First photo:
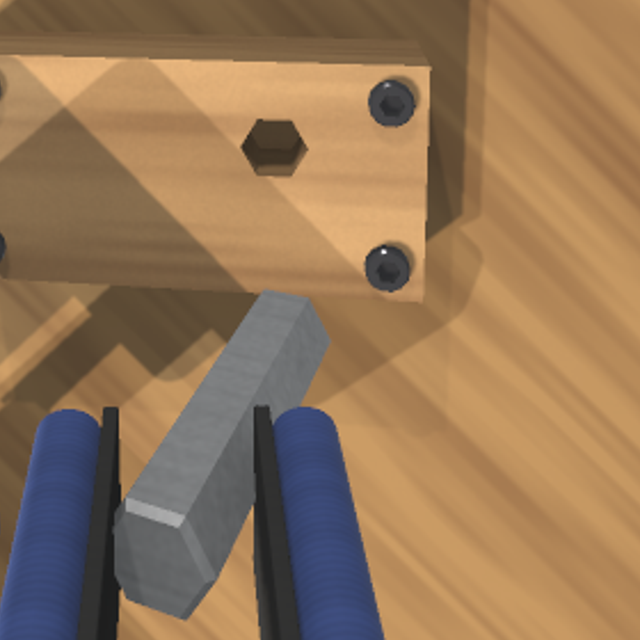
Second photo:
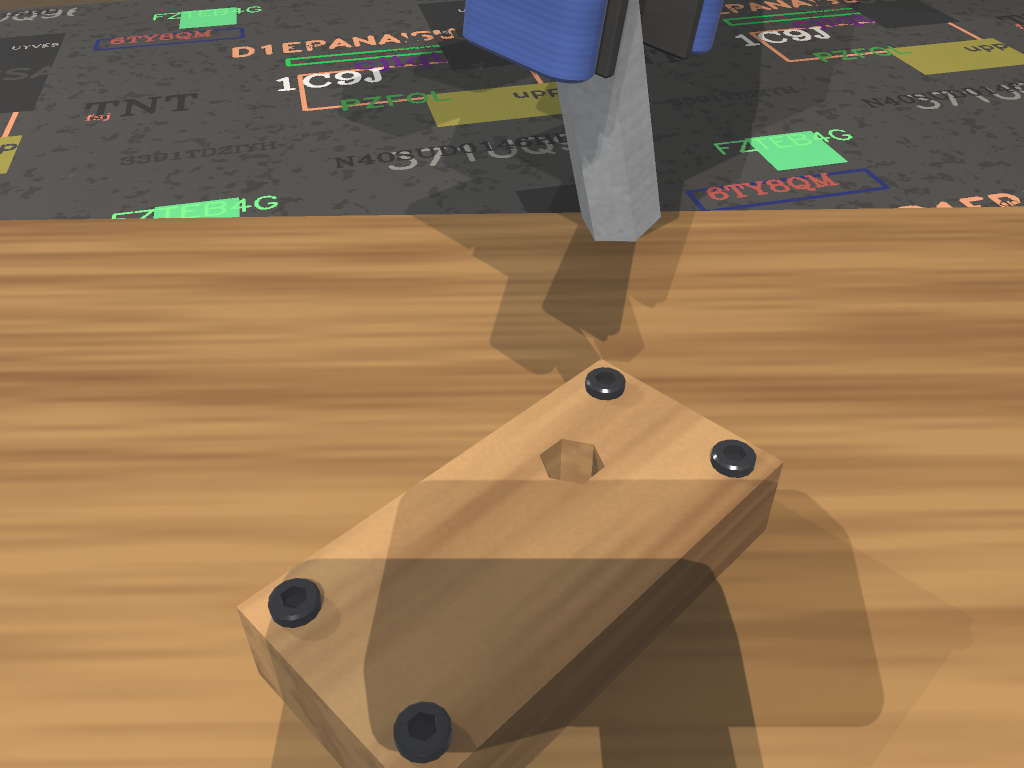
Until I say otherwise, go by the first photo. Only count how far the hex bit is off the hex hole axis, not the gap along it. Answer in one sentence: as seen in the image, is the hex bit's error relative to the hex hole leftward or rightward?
Its error is rightward.

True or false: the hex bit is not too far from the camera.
False

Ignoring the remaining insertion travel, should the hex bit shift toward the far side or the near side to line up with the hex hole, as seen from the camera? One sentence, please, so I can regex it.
It should shift toward the near side.

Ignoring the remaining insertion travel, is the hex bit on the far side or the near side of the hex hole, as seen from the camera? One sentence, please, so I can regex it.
It is on the far side.

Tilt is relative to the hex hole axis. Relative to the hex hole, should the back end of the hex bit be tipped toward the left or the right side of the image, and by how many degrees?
Toward the right side, 16 degrees
